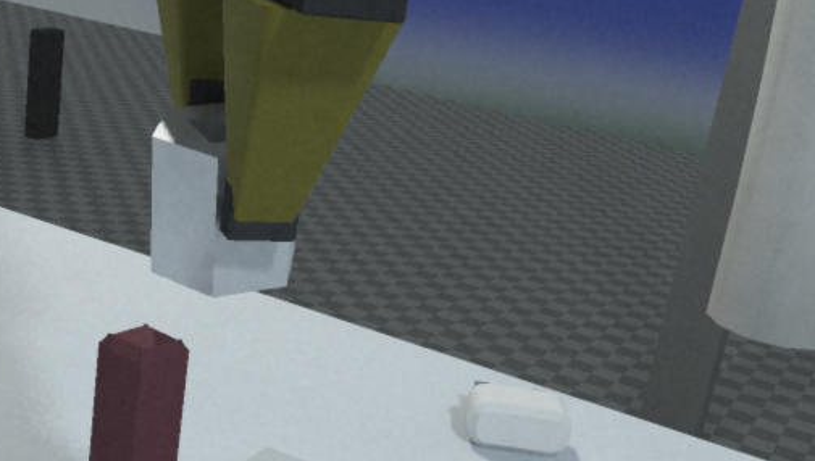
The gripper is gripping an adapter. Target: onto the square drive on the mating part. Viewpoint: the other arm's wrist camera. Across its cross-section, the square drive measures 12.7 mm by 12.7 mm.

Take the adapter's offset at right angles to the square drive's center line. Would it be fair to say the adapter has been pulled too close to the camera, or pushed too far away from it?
pushed
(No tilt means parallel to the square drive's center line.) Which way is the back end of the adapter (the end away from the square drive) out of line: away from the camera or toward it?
Toward it
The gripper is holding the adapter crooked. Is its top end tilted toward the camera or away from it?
toward
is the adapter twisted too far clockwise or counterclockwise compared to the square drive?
clockwise
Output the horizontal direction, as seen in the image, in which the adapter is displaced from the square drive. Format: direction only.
right
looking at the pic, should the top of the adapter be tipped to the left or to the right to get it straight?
right
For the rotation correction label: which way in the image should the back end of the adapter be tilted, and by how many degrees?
Right, 4°
